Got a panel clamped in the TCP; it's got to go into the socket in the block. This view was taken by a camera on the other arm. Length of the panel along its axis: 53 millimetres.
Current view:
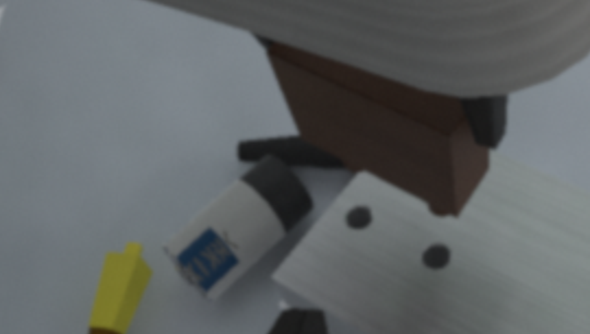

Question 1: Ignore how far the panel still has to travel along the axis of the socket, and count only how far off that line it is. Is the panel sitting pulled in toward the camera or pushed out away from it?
Pushed out away from the camera, 4.0 mm.

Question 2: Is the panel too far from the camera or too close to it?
Too far from the camera, by 4.0 mm.

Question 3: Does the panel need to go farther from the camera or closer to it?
Closer to the camera, by 4.0 mm.

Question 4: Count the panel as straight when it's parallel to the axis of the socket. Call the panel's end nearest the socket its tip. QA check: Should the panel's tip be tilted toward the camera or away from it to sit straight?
The tip should be tilted 9° toward the camera.

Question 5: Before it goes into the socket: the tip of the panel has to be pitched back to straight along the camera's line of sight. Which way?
Toward the lens

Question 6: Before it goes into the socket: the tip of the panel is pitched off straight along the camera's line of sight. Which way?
Away from the lens

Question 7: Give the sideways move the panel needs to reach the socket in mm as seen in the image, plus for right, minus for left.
-4.0 mm
